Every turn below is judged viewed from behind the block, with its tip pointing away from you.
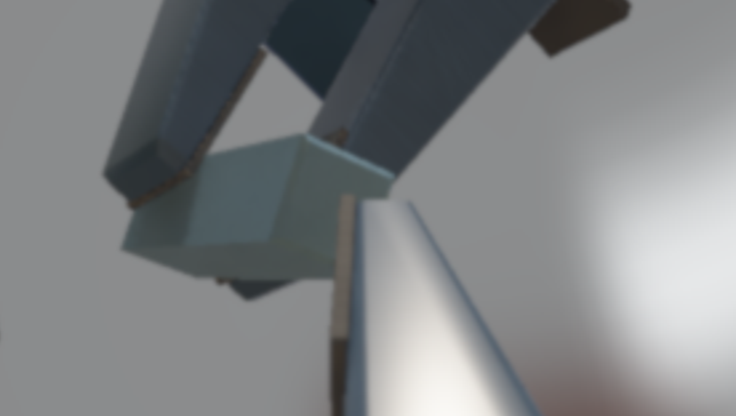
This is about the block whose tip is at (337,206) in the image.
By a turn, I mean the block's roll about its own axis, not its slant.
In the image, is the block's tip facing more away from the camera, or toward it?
Toward
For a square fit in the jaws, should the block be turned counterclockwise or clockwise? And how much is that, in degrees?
Counterclockwise, 19 degrees
